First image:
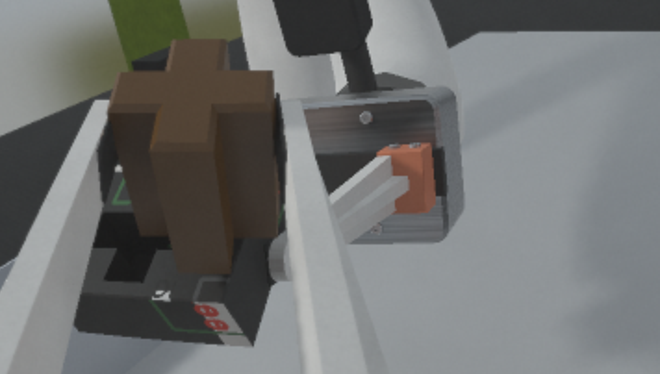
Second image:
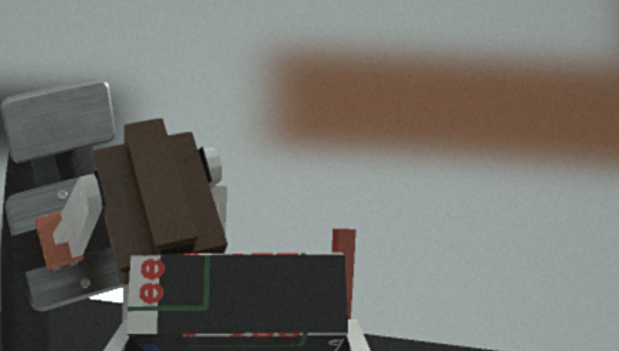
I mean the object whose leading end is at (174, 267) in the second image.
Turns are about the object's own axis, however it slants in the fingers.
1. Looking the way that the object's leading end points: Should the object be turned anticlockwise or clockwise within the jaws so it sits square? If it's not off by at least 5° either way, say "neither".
neither

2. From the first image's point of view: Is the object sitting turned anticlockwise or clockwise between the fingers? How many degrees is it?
4° clockwise

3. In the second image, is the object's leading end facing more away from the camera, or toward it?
toward
